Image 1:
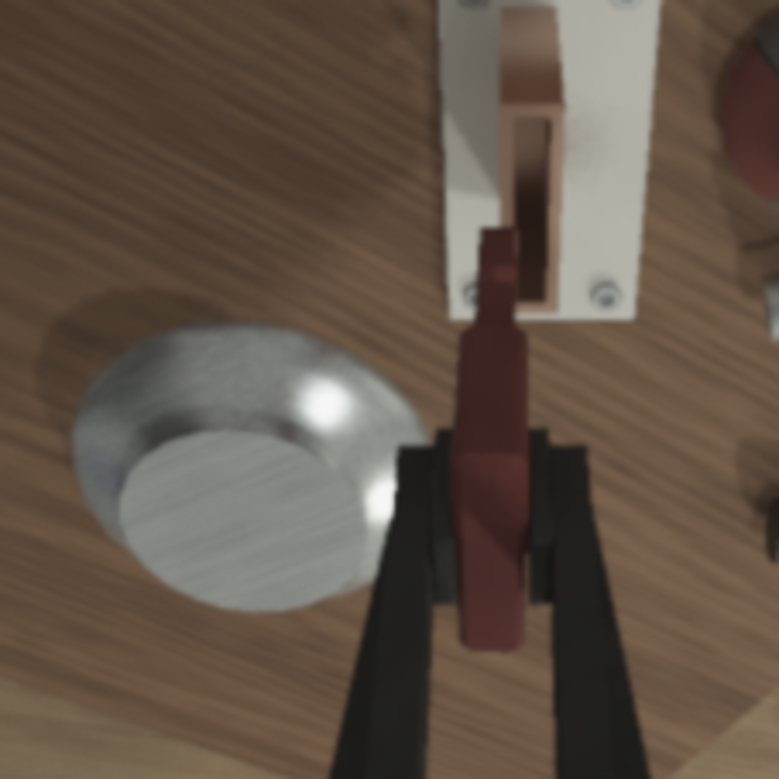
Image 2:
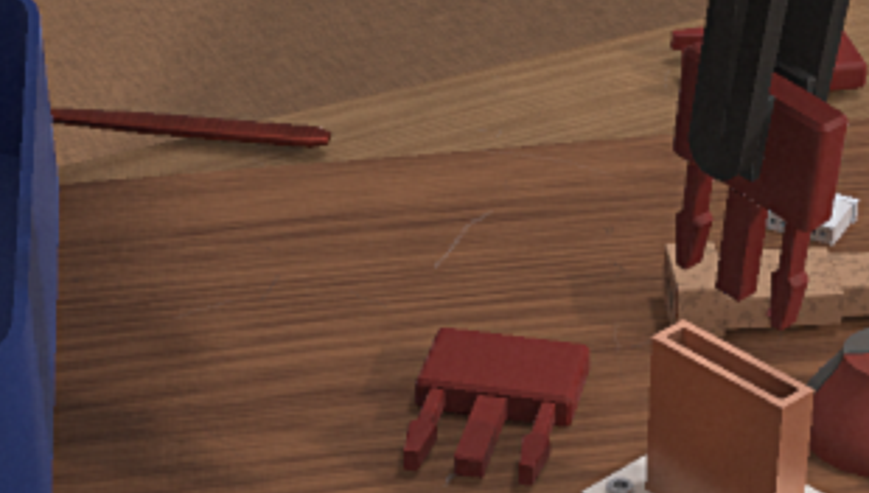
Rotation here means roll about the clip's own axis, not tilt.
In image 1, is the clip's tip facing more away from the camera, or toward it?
Away
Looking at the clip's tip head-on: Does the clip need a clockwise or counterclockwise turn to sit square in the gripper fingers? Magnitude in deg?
0.0°
